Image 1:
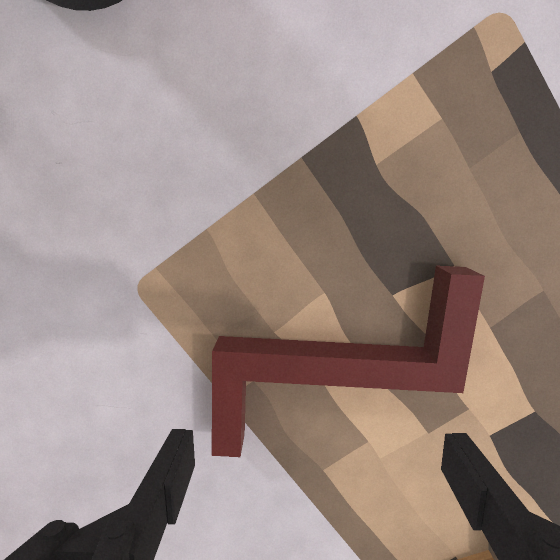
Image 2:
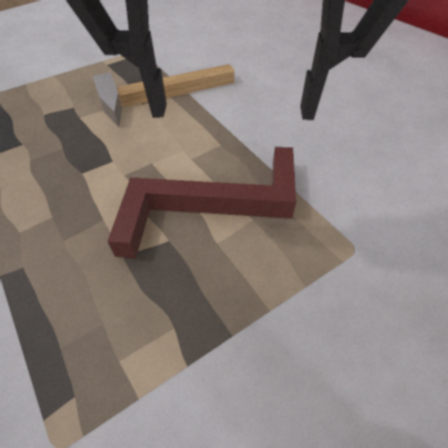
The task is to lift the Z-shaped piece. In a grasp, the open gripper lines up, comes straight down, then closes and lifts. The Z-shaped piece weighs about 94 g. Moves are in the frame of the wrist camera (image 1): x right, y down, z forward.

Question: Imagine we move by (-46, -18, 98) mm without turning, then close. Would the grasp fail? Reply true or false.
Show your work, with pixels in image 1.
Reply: Open fingertips: (155, 347) and (297, 348)
Their height above the table: 14 mm
Way in: a finger hits the Z-shaped piece at (298, 365).
Answer: true

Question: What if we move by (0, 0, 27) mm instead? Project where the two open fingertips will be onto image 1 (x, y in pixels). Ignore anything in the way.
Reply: (208, 419) and (415, 422)
